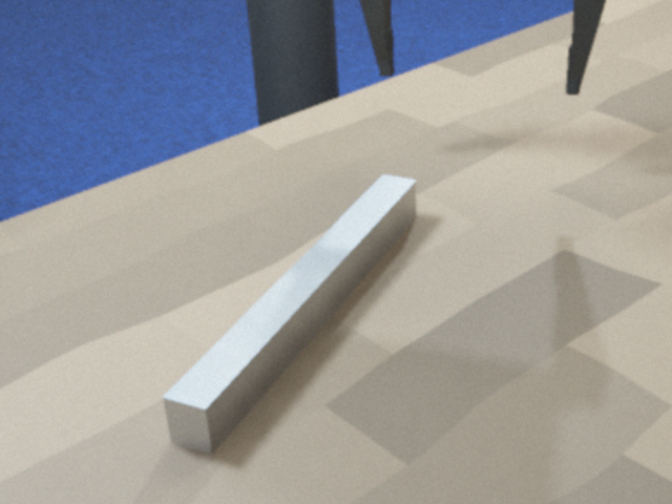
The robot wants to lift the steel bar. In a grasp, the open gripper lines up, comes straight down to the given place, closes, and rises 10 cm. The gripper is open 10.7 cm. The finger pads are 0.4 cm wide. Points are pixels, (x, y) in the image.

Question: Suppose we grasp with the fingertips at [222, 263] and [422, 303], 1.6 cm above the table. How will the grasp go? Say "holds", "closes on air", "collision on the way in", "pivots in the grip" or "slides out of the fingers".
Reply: holds
